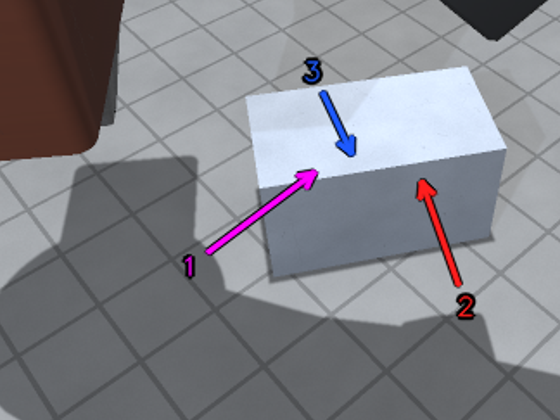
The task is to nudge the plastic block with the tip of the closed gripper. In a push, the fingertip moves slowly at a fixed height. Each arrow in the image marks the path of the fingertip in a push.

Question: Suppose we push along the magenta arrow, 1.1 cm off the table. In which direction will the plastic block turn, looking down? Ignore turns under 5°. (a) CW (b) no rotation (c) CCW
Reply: a
